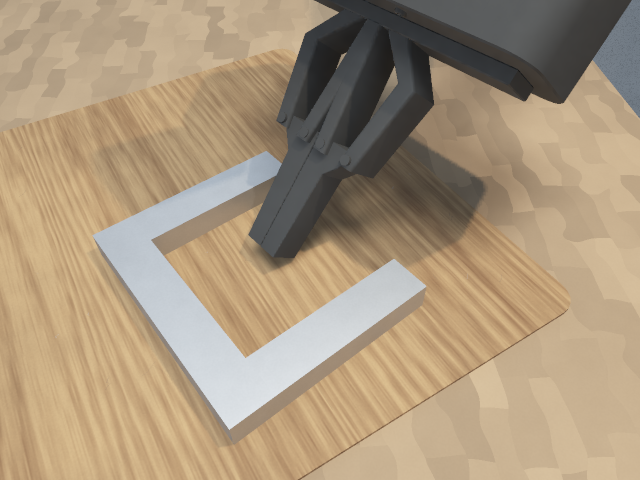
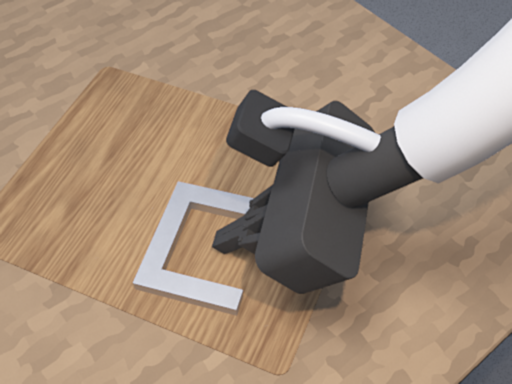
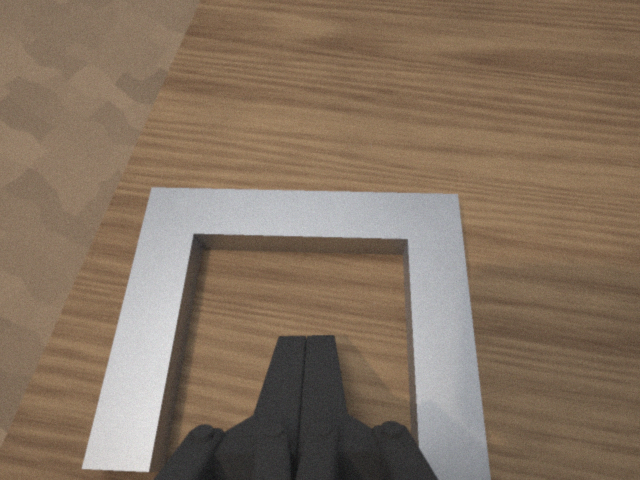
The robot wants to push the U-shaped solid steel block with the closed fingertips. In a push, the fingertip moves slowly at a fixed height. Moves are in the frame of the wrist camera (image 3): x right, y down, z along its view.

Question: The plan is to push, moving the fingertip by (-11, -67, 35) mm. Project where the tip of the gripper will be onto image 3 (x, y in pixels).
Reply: (282, 172)

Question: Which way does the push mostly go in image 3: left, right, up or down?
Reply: up

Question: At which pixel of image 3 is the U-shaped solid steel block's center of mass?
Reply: (297, 289)

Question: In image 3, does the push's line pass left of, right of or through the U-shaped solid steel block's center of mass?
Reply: Through it

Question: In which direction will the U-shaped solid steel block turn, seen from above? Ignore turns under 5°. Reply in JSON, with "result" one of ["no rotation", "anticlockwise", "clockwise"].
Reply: {"result": "no rotation"}
